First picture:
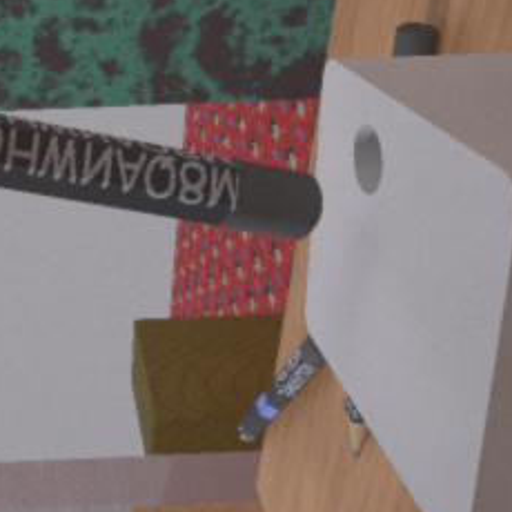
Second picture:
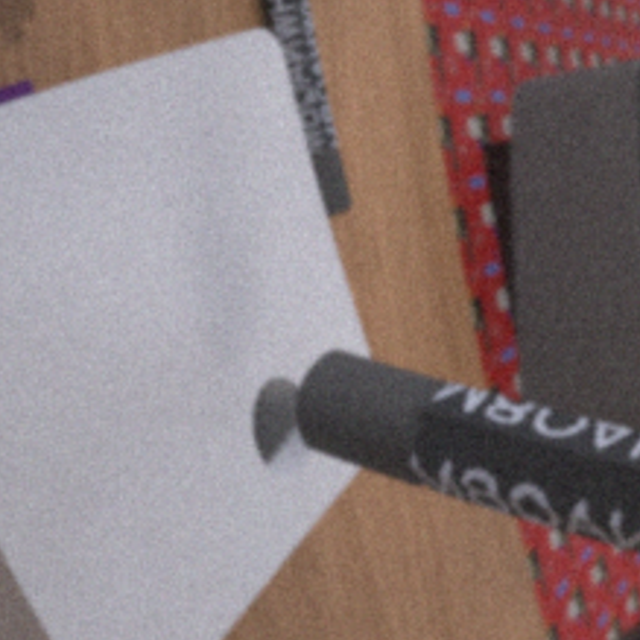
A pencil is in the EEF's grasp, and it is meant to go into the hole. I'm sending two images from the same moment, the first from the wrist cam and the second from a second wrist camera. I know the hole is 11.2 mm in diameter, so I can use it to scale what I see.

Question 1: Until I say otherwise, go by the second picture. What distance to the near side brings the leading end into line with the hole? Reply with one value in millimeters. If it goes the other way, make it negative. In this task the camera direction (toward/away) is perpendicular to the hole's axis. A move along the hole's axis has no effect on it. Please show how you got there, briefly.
The second picture: leading end at (321, 398), hole at (283, 426)
The first picture: leading end at (306, 207), hole at (367, 159)
Let g be the gap along the axis, d the offset away from the second picture's camera, and s the offset downward in the second picture
s ≈ -2.7 mm
In the second picture it looks 4.2 mm out along the axis: 0.78 g + 0.62 d + 0.01 s = 4.2
In the first picture it looks 6.9 mm across the axis (down is positive): -0.73 d - 0.68 s = 6.9
Solving: g = 10.9 mm, d = -6.9 mm
=> -6.9
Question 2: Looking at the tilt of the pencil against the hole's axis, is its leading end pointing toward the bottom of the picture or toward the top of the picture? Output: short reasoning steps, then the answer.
Leading end at (321, 398)
30 mm back along its center line: (590, 479)
If it were straight, that would be at (594, 373)
The difference has a component of 105.9 px toward the bottom of the picture
At about 11.21 px/mm, that's 105.9 / 11.21 = 9.4 mm
Its back end leans asin(9.4 / 30) = 18° that way, so its leading end points toward the top of the picture
=> up
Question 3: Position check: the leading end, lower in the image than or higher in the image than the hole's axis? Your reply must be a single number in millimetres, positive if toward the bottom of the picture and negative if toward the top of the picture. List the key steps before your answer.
Leading end at (321, 398), hole at (283, 426)
Gap along the axis ≈ 10.9 mm
Pushed straight in, it lands at (242, 404)
Its miss has a component of 25.4 px toward the top of the picture
Scale that way ≈ 9.26 px/mm
Offset = 25.4 / 9.26 = 2.7 mm
=> -2.7
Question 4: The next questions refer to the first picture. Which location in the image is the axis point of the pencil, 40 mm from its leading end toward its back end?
(60, 161)
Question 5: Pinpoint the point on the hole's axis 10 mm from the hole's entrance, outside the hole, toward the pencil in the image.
(303, 162)
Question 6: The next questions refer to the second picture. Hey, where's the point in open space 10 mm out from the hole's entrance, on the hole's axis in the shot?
(354, 422)
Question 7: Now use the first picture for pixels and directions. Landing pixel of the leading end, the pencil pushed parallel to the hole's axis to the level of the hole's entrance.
(377, 204)
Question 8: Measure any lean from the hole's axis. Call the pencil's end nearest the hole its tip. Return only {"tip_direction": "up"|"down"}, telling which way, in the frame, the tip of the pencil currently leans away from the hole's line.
{"tip_direction": "down"}
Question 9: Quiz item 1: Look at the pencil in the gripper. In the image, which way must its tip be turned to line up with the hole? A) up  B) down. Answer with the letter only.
A
